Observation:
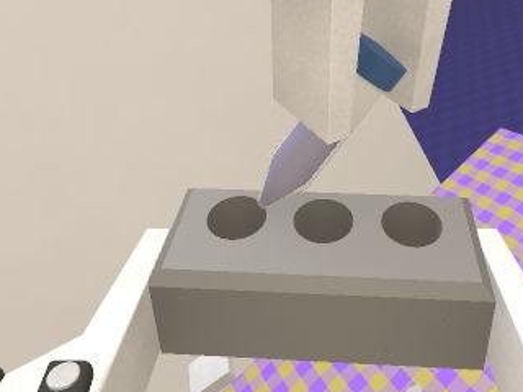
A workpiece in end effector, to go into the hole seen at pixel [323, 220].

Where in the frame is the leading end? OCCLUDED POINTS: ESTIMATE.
(262, 204)
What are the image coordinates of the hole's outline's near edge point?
(326, 243)
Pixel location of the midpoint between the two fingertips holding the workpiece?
(351, 102)
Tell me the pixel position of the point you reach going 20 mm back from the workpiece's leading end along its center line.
(314, 137)
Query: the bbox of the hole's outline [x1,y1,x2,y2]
[293, 199, 353, 243]
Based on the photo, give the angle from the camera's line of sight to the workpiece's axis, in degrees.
62
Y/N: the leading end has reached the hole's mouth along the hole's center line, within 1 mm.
Yes
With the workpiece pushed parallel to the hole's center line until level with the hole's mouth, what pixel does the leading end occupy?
(262, 208)
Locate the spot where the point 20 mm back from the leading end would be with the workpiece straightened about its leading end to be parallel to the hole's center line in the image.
(256, 130)
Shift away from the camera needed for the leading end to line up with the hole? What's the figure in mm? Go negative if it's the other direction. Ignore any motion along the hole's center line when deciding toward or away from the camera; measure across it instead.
-5
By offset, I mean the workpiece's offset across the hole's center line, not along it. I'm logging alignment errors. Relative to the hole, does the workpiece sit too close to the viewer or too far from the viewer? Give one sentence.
It sits too far from the viewer.
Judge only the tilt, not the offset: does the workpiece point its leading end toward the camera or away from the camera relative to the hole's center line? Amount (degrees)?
9 degrees toward
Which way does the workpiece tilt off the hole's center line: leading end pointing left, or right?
Left
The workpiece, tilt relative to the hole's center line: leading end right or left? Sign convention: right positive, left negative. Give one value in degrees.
-37
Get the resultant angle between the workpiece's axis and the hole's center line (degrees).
38
